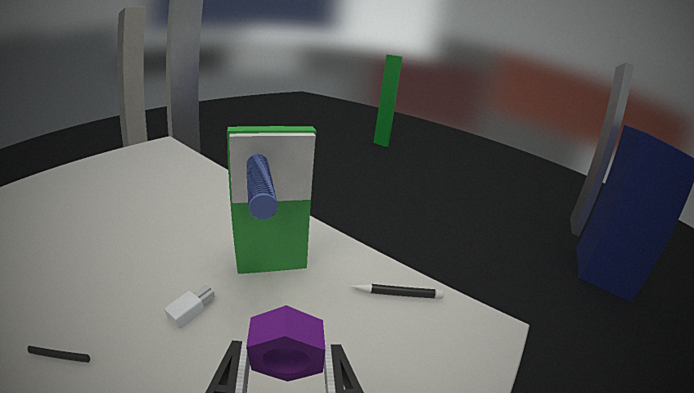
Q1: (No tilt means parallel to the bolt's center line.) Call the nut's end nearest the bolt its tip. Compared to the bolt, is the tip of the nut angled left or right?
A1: Right.
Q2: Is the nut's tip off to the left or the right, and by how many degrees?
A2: The right, 11.7°
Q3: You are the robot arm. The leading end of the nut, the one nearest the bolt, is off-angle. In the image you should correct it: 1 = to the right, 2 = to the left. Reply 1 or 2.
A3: 2
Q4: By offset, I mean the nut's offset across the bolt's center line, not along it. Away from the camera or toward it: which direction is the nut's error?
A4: Away from the camera.
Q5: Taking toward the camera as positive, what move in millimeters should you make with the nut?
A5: 14 mm
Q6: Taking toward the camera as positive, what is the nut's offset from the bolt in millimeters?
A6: -14 mm
